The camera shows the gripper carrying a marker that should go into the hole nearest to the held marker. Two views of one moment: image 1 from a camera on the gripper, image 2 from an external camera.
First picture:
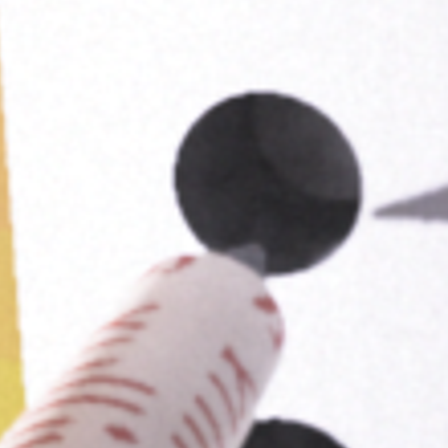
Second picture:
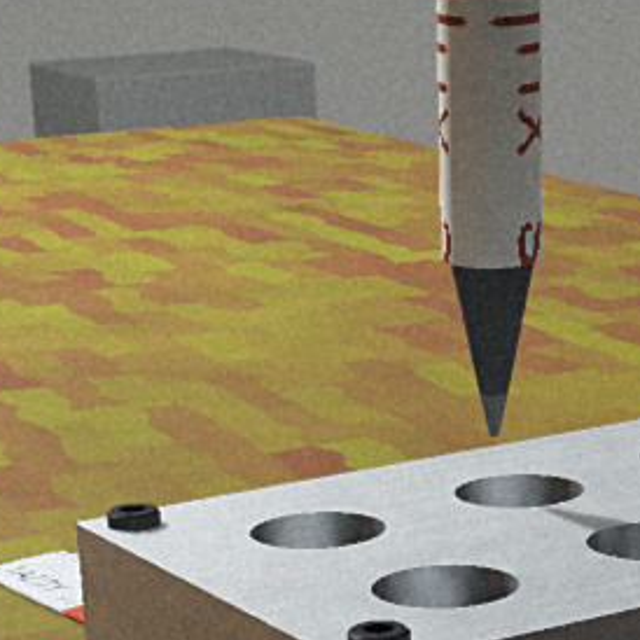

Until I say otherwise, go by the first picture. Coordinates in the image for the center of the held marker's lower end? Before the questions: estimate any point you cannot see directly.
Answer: (254, 251)
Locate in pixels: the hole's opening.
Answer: (267, 185)
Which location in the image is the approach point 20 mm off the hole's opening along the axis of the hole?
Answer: (210, 239)
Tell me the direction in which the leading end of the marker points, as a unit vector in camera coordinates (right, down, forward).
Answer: [-0.06, -0.30, 0.95]
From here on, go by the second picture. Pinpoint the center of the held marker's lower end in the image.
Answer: (494, 435)
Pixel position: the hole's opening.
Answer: (519, 490)
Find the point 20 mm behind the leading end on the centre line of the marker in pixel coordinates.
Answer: (492, 279)
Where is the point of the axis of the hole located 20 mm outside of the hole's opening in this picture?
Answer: (515, 336)
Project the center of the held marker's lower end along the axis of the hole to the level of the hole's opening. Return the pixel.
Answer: (495, 496)
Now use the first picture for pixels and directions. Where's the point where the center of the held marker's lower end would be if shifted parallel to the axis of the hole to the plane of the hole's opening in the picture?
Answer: (275, 229)
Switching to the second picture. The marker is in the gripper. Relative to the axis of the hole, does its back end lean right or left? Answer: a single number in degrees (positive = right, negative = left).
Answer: 1
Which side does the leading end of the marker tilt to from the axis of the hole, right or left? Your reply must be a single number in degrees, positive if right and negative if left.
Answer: -1
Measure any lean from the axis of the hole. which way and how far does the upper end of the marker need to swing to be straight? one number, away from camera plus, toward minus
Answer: +3°
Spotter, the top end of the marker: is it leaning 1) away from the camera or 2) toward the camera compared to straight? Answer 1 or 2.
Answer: 2
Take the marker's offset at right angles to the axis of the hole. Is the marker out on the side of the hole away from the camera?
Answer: No
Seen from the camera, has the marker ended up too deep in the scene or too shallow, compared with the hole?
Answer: Too shallow
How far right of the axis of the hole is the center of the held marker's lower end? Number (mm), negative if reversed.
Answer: -3.0
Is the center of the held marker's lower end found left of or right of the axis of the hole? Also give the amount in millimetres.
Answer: 3.0 mm left
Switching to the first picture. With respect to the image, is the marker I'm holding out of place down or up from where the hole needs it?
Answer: down
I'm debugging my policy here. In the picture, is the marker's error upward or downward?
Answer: Downward
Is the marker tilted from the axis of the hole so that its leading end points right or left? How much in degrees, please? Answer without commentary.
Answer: 3° left
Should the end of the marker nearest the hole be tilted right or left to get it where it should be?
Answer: right
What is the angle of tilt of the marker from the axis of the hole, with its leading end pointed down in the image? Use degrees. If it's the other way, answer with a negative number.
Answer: -1
